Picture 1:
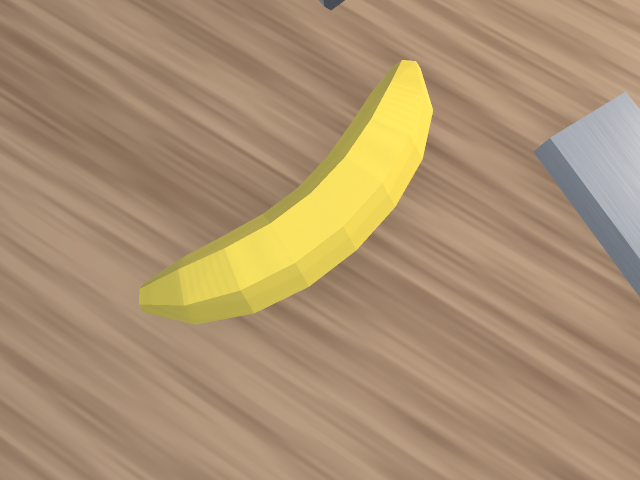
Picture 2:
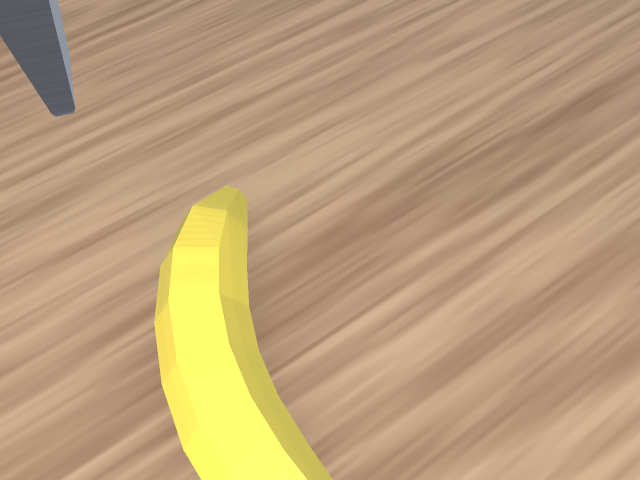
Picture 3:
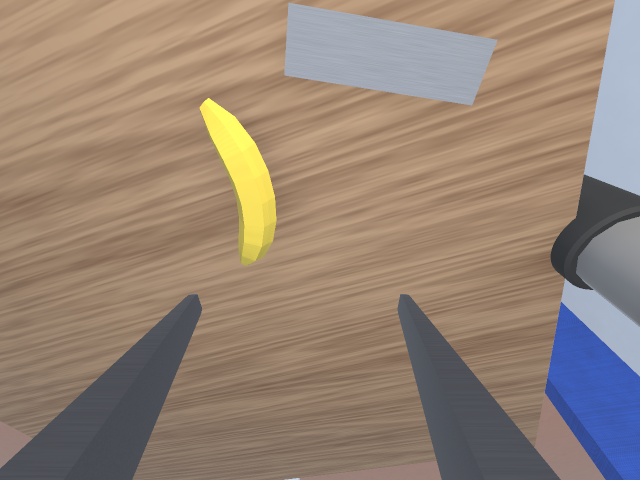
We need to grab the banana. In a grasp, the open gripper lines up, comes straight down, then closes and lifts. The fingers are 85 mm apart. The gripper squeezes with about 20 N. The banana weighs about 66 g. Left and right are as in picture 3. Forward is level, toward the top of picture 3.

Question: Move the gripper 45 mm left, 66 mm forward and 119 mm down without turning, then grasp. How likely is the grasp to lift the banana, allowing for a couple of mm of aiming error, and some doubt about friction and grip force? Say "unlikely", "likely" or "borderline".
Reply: unlikely

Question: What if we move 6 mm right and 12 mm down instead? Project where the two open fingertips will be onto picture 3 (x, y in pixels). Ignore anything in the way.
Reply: (221, 283) and (405, 283)

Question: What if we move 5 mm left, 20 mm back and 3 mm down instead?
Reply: (201, 327) and (380, 328)
